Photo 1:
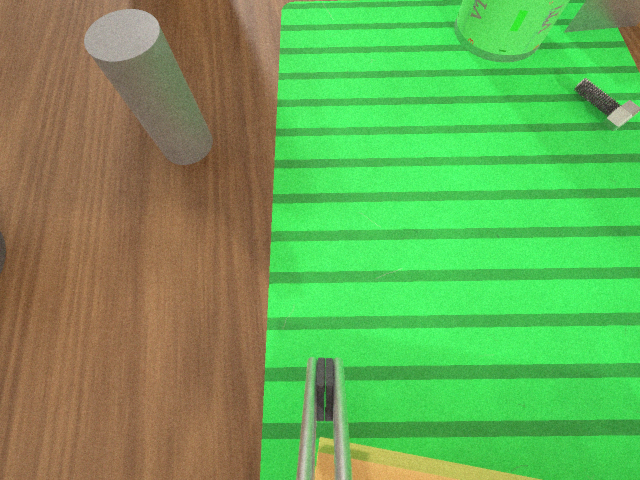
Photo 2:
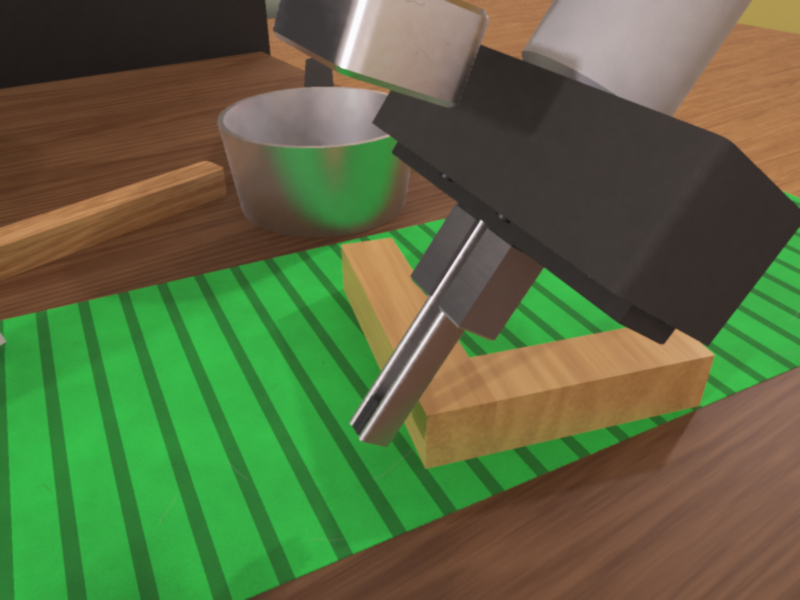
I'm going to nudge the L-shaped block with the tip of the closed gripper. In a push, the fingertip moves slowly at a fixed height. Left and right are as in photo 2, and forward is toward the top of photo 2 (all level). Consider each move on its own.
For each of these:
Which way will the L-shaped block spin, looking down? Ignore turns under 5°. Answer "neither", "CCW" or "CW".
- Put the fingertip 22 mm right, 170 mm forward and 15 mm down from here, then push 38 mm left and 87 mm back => CCW
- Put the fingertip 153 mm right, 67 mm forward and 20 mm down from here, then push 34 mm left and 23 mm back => CW
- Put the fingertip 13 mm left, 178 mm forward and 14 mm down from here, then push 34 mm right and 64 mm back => neither
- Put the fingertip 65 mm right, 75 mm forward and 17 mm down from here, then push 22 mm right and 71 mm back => CW
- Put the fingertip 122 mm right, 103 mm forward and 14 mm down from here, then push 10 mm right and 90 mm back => CW
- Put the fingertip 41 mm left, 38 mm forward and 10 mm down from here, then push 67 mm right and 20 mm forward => neither
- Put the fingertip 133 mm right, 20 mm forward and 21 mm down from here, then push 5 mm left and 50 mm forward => CCW
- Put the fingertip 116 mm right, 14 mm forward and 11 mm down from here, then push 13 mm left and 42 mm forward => CCW
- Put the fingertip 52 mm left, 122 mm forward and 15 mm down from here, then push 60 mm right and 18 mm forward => CW
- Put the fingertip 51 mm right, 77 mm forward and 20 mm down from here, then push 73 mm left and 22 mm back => CCW
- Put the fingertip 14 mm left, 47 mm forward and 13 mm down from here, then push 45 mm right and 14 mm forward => neither
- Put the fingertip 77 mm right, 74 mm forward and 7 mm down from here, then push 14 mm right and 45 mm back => CW
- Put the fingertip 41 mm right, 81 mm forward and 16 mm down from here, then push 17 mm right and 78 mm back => neither
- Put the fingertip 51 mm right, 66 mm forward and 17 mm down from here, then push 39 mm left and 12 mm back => neither
